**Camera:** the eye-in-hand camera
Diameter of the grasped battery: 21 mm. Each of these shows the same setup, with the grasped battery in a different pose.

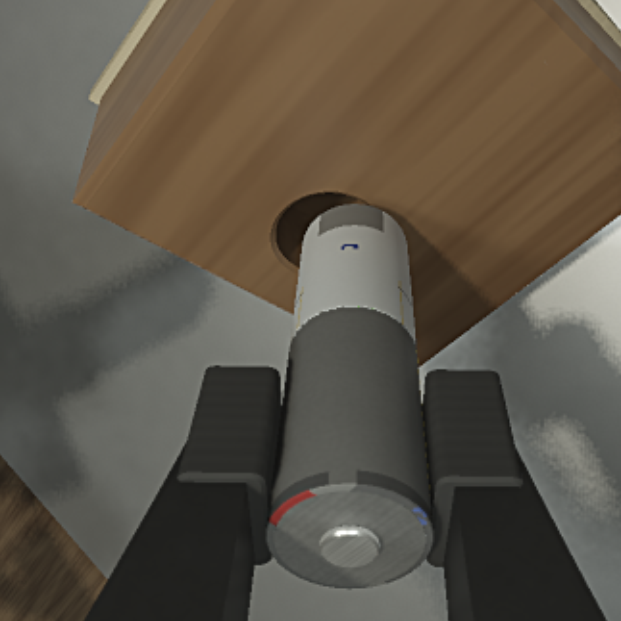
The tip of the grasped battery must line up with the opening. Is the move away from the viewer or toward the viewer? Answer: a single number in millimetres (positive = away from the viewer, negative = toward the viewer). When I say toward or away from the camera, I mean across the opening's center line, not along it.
0.8
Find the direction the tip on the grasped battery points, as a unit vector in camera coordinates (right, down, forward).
[0.00, -0.61, 0.79]

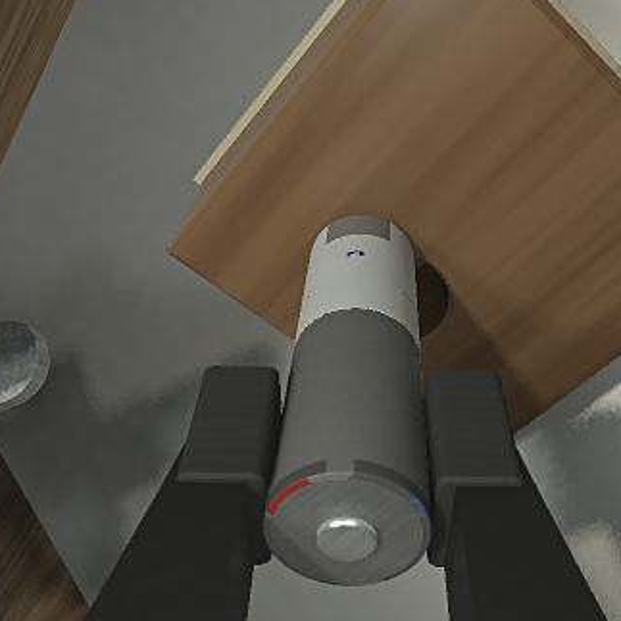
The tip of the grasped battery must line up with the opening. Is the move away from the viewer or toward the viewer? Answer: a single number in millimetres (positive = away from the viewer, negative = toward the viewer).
11.3
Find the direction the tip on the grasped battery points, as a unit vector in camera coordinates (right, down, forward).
[0.03, -0.56, 0.83]

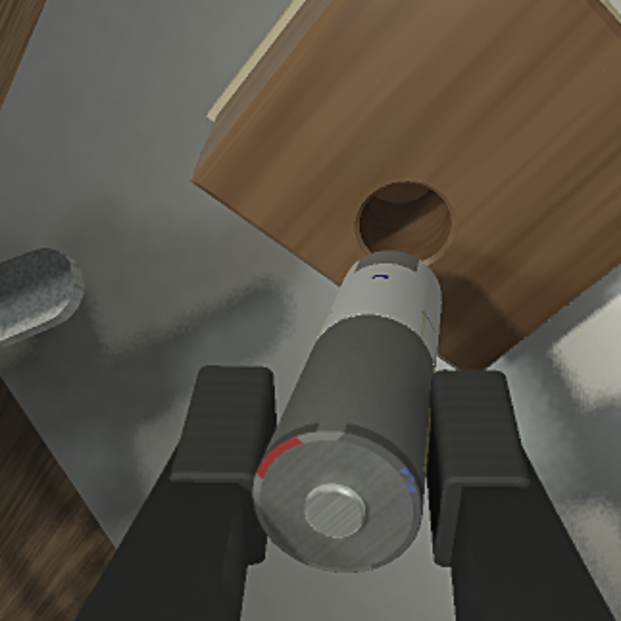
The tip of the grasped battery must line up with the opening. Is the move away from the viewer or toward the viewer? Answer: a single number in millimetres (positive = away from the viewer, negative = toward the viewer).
-2.4
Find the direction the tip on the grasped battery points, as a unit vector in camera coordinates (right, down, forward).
[0.13, -0.40, 0.91]

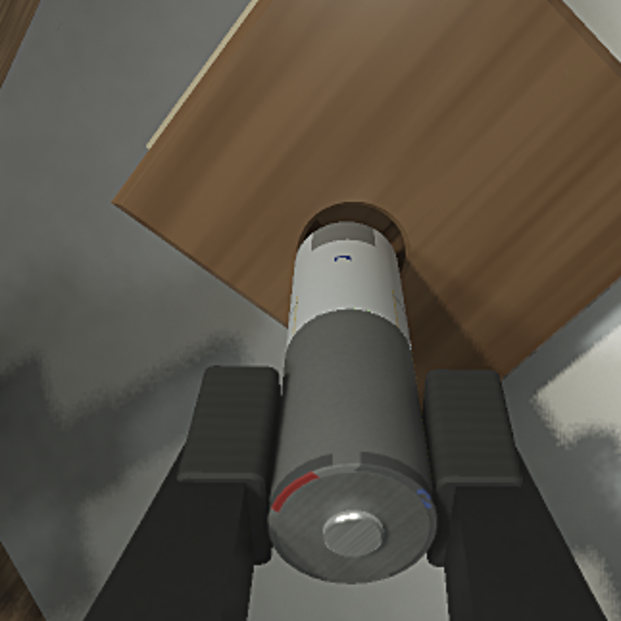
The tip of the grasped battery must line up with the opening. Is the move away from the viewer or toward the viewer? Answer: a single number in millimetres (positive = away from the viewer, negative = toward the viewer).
-1.6
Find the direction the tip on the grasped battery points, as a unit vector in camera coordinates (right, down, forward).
[-0.03, -0.53, 0.85]
